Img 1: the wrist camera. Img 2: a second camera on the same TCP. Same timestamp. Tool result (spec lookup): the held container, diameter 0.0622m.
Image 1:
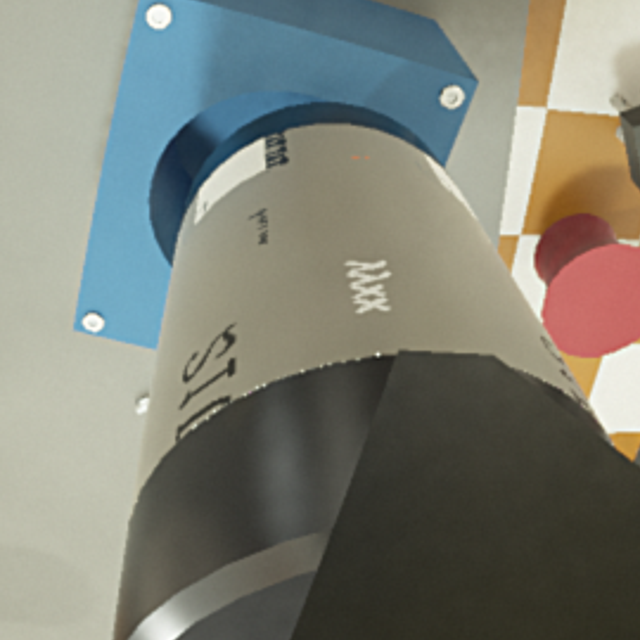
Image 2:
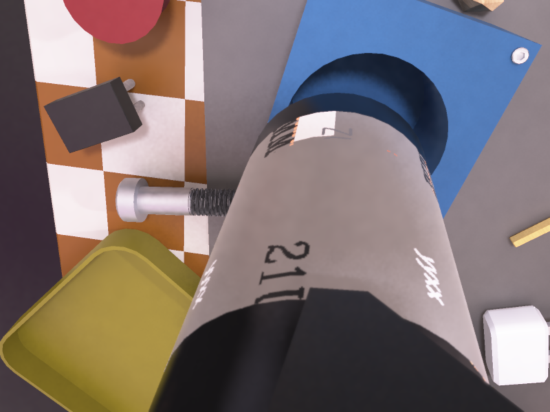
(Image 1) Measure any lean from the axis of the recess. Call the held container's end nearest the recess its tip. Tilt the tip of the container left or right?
Right
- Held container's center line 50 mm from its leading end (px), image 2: (330, 260)

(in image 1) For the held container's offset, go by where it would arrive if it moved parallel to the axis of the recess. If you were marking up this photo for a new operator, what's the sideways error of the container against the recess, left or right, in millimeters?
Right, 11 mm

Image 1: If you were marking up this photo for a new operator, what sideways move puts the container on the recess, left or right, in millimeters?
Left, 11 mm
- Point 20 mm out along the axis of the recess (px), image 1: (274, 250)
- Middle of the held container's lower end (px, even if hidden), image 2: (335, 174)
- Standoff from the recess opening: 24 mm
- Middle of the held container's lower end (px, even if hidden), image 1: (320, 233)
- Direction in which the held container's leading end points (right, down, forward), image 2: [0.14, -0.53, 0.84]
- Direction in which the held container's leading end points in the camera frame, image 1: [-0.09, -0.39, 0.92]

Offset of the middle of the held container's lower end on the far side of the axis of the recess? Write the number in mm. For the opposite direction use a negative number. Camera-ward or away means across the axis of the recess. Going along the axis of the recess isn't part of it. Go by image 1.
-6

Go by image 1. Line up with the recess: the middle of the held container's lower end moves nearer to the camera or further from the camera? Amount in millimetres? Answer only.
Further, 6 mm
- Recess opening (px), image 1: (274, 210)
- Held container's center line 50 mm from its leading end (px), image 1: (343, 353)
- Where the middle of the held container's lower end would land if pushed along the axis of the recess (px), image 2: (335, 150)
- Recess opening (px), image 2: (363, 136)

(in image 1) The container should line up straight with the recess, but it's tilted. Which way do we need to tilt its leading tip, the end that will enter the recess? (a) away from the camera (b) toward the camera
b

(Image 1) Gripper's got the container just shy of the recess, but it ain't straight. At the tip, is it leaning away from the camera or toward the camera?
Away
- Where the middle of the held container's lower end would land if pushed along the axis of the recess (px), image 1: (316, 187)
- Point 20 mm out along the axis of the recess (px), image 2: (366, 155)

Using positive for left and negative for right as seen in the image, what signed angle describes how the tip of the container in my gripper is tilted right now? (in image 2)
-2°

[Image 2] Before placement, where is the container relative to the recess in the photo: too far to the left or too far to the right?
It's too far to the left.
